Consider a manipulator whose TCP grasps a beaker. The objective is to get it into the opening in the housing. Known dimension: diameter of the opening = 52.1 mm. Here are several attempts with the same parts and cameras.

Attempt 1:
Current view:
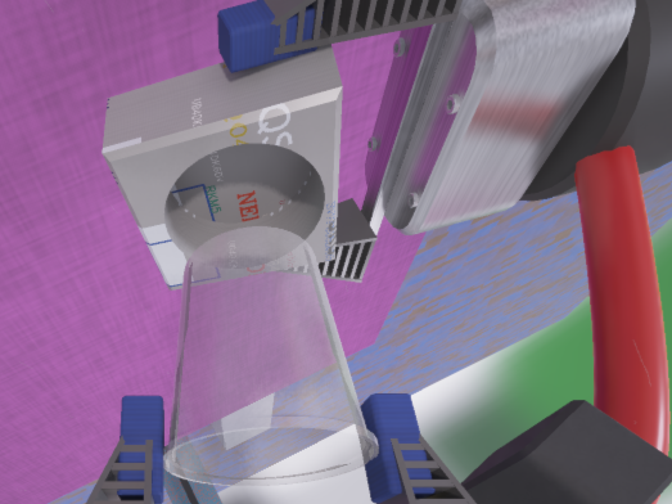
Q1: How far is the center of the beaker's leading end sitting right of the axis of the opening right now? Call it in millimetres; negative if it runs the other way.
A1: 0.0
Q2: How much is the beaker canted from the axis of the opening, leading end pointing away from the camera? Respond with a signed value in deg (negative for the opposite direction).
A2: 0

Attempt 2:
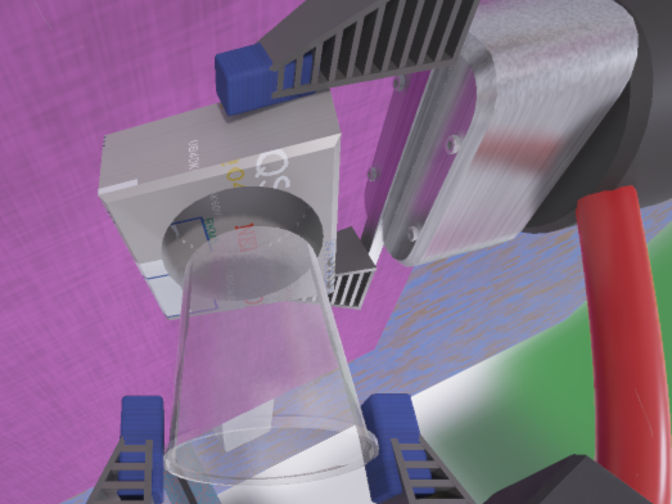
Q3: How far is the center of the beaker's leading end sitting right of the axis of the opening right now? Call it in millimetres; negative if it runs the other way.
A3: 2.1
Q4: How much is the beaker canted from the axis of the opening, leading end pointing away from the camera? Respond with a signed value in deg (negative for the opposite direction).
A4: 0

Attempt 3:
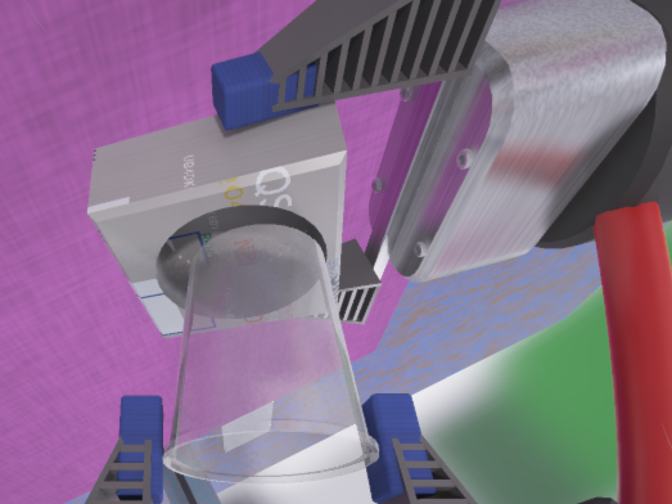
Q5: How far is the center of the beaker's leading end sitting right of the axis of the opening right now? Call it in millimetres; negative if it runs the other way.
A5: 4.8
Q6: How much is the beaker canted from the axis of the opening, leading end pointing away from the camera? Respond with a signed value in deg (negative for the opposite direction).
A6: -1

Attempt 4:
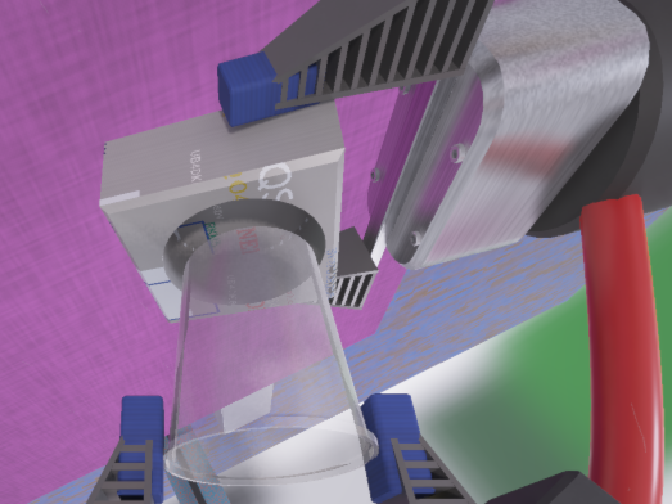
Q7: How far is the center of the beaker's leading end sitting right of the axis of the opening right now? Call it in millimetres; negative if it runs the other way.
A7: 1.5
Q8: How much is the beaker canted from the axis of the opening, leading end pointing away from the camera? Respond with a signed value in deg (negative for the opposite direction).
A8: 2
